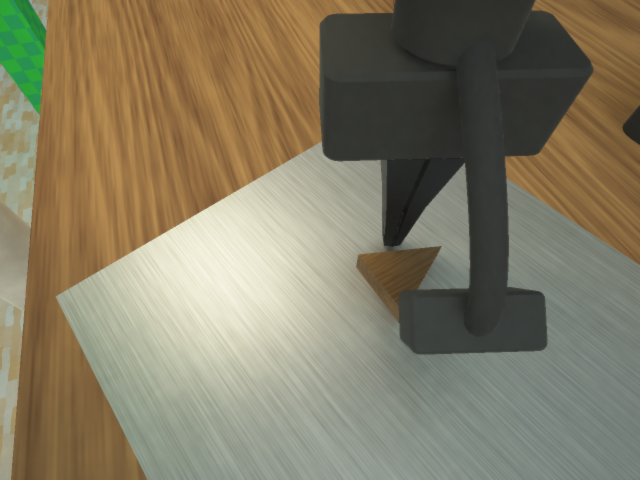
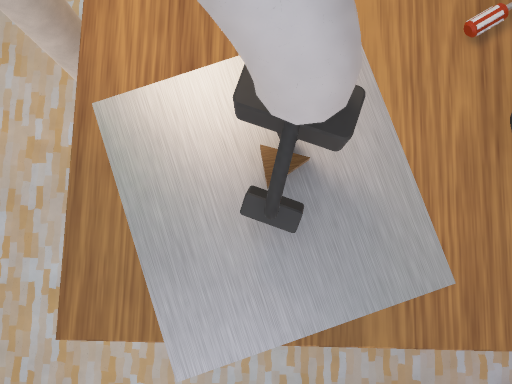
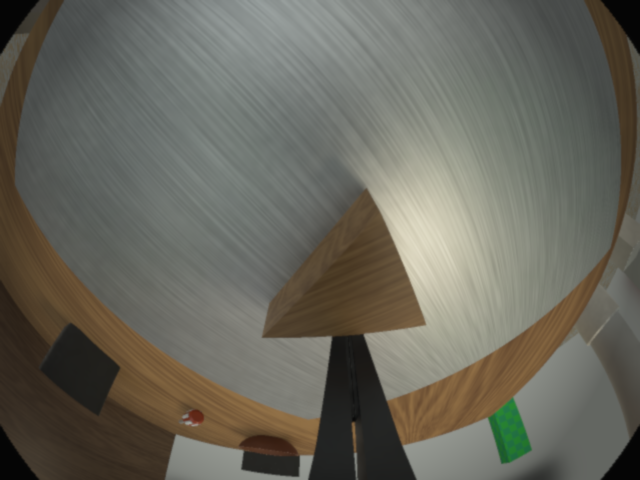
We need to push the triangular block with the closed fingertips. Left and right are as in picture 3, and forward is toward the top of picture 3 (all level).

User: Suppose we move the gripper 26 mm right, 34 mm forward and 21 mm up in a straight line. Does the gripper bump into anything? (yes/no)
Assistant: yes
